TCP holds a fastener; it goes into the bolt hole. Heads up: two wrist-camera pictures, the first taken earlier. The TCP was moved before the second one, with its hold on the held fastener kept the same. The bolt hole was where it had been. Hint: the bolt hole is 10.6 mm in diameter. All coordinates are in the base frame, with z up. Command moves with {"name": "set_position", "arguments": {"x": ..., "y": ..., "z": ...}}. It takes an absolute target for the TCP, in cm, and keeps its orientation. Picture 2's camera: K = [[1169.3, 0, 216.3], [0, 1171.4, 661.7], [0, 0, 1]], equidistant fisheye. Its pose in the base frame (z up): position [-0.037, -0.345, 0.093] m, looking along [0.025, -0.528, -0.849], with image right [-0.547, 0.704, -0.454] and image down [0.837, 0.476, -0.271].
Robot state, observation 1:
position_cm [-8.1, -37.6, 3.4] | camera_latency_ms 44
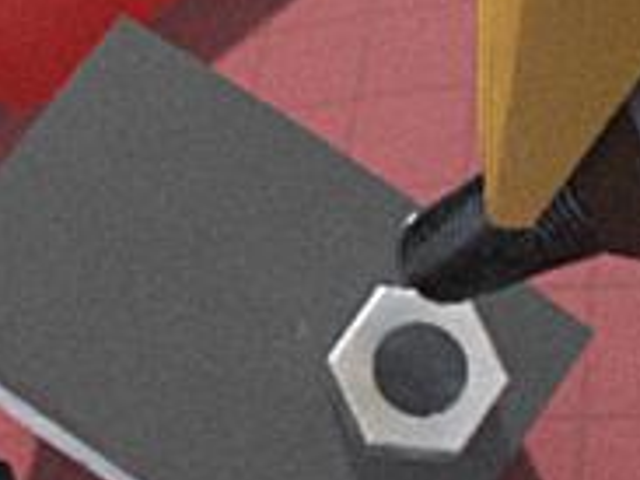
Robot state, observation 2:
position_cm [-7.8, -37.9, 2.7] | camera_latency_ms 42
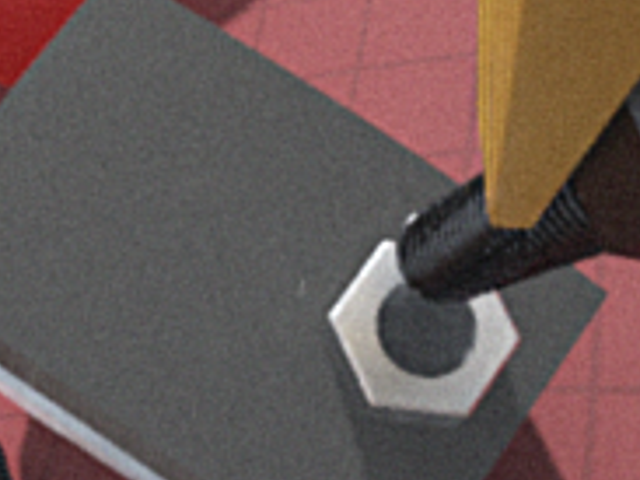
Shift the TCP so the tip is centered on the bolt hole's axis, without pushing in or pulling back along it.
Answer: {"name": "set_position", "arguments": {"x": -7.4, "y": -37.7, "z": 2.5}}

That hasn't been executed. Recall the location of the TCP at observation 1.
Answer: [-8.1, -37.6, 3.4]

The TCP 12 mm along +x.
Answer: {"name": "set_position", "arguments": {"x": -6.6, "y": -37.9, "z": 2.7}}
